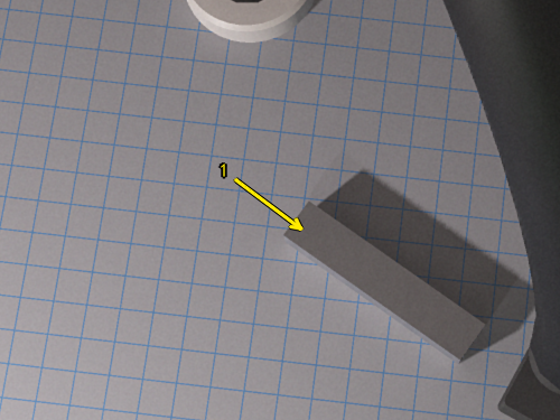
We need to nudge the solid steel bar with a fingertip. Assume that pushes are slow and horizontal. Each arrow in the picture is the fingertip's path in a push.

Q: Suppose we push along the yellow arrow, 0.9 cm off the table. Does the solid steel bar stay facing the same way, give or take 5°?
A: Yes.
